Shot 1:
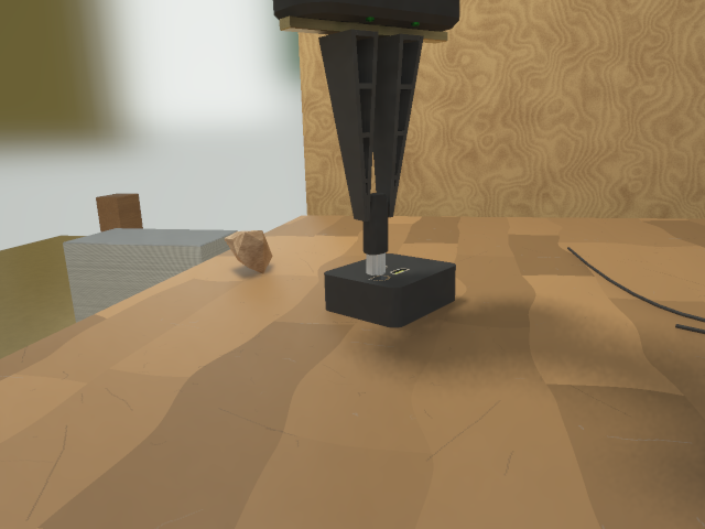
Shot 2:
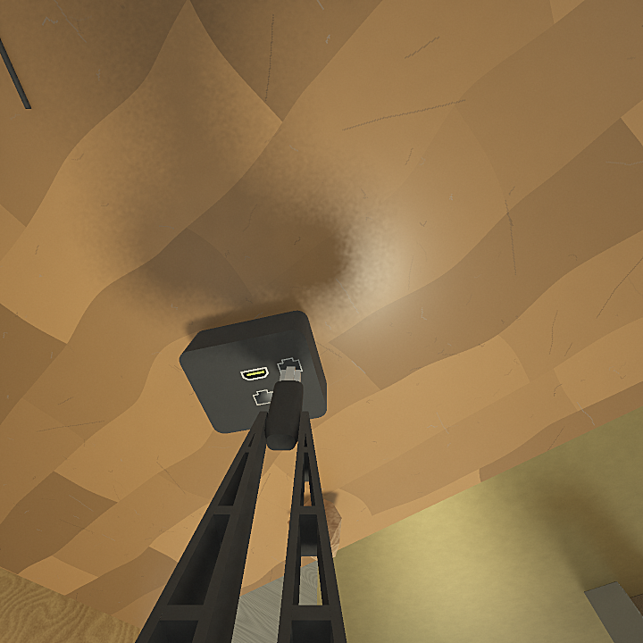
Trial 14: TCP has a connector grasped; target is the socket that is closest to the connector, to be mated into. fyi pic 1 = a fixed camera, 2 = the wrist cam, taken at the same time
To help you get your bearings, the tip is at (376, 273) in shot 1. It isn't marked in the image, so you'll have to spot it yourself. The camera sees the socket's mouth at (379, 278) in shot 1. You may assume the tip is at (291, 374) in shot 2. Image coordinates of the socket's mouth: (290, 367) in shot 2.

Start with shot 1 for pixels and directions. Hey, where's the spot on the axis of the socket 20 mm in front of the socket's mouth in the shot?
(379, 249)
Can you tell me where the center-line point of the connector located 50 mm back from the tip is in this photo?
(375, 201)
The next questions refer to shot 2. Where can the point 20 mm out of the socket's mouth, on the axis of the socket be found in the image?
(286, 388)
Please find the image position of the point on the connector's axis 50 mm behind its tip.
(282, 434)
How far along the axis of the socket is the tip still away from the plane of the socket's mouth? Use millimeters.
3.0 mm
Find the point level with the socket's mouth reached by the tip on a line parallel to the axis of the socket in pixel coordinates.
(291, 371)
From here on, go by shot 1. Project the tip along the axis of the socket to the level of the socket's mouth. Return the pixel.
(376, 277)
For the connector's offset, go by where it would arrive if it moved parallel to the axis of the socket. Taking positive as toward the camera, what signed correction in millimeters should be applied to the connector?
+1.6 mm
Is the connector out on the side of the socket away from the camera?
Yes
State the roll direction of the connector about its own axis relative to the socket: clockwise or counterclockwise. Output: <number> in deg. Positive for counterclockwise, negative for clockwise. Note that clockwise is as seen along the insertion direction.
-14
